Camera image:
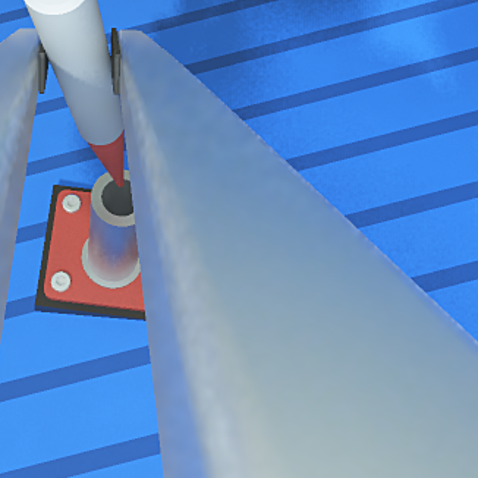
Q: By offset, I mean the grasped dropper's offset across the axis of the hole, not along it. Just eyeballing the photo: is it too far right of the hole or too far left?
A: It's too far left.
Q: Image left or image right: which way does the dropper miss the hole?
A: Image left
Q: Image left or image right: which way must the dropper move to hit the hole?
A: Image right
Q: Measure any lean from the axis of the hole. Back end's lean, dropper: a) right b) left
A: b
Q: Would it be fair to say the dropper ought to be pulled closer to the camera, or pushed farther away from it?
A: pulled
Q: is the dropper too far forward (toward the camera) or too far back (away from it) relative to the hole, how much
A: too far back, 4 mm
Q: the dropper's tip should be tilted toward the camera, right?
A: yes
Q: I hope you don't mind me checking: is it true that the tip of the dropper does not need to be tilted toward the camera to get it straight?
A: No
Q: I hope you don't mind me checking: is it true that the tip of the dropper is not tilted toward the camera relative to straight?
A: Yes
